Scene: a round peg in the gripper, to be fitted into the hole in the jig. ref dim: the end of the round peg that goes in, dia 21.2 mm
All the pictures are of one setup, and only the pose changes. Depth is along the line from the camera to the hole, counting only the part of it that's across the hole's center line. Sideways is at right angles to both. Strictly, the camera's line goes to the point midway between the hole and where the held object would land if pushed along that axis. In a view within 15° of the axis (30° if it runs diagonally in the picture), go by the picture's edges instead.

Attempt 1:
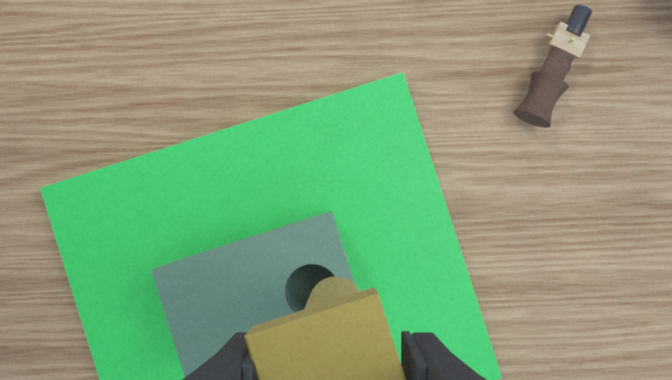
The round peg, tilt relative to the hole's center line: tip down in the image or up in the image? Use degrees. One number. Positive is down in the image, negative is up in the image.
2

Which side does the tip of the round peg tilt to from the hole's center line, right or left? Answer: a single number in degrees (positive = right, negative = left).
0
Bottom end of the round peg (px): (335, 303)

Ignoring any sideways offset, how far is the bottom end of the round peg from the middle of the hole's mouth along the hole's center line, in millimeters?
Can't tell exactly when looking along the axis: about 7 to 34 mm. A side view would settle it.

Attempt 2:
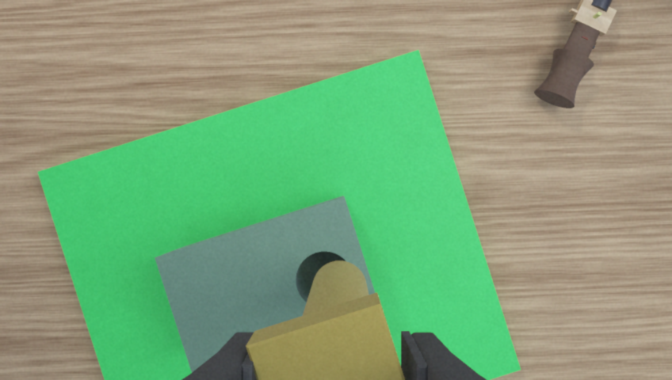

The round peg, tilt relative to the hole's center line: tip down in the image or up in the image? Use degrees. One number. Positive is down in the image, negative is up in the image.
-1

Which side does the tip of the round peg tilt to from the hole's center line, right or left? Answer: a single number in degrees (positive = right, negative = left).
1
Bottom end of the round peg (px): (339, 287)

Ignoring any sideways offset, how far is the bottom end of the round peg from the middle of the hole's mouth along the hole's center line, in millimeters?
Can't tell exactly when looking along the axis: about 0 to 20 mm. A side view would settle it.

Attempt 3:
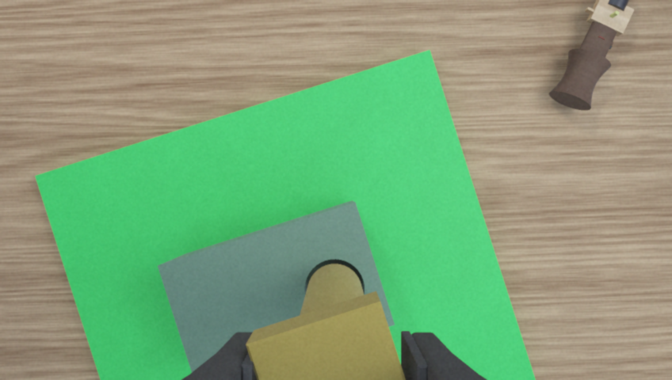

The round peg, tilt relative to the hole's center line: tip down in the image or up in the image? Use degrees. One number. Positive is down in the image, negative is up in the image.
0

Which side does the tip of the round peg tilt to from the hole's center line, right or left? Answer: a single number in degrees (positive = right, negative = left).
0
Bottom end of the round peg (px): (334, 291)

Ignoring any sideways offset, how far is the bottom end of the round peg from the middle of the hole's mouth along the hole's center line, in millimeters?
Can't tell exactly when looking along the axis: about 0 to 10 mm. A side view would settle it.

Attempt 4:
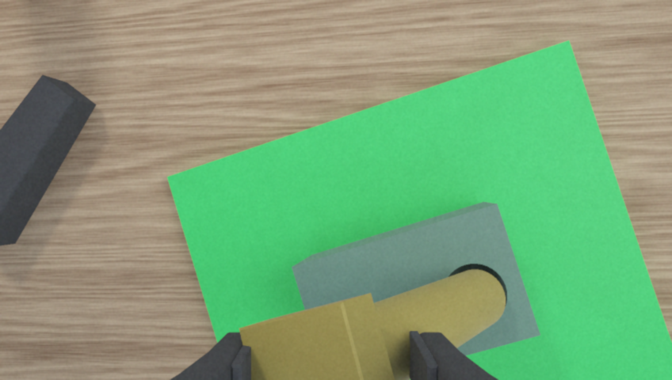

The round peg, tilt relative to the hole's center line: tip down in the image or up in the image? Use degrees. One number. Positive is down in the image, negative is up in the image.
0

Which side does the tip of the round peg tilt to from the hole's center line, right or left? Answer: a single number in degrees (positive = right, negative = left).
23
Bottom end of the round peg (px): (476, 298)

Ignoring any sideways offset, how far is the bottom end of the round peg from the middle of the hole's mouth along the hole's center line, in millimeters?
Can't tell exactly when looking along the axis: about 0 to 11 mm. A side view would settle it.

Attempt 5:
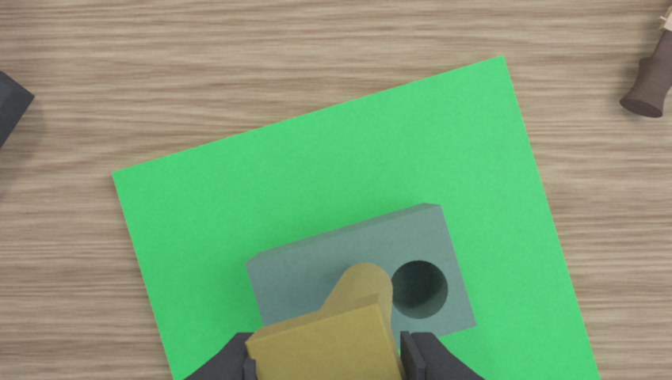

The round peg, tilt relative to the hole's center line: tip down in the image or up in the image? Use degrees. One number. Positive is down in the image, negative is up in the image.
0

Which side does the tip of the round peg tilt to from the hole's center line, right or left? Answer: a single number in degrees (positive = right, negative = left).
6
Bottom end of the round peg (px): (365, 289)

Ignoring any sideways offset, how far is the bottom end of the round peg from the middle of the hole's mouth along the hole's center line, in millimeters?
Can't tell exactly when looking along the axis: about 0 to 15 mm. A side view would settle it.

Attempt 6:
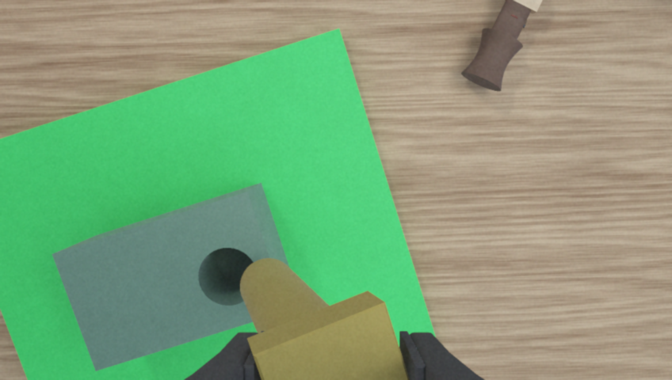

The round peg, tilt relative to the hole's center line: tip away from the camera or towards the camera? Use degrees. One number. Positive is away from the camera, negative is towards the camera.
11

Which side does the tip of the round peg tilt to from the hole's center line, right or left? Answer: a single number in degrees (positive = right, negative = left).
-10
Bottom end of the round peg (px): (267, 285)
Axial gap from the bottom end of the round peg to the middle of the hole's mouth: 10.8 mm

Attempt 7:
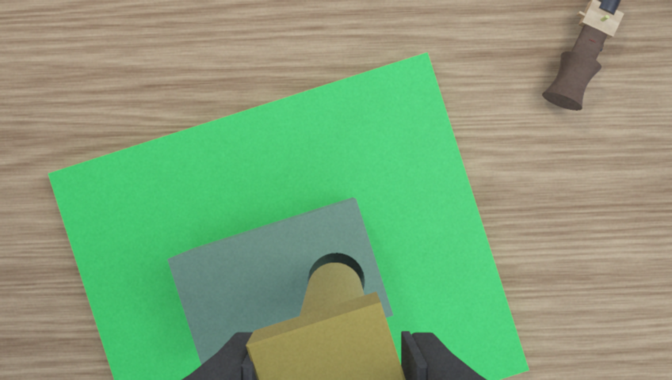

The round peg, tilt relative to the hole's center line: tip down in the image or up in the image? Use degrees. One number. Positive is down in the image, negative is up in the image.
0

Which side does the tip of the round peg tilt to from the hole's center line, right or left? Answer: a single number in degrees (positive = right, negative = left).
0
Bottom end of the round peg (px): (334, 289)

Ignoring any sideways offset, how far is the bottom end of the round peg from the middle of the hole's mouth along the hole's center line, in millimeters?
Can't tell exactly when looking along the axis: about 0 to 22 mm. A side view would settle it.

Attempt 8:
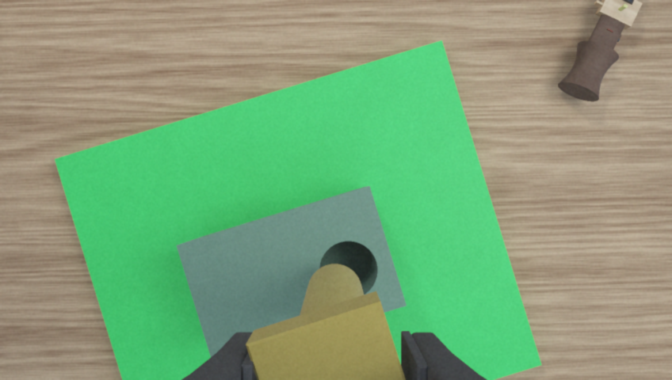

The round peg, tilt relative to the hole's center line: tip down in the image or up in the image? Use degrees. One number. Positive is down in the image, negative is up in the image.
0

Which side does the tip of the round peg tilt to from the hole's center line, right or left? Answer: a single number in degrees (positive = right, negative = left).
0
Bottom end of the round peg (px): (334, 291)

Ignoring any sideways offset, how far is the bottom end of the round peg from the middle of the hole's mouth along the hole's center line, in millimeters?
Can't tell exactly when looking along the axis: about 0 to 17 mm. A side view would settle it.
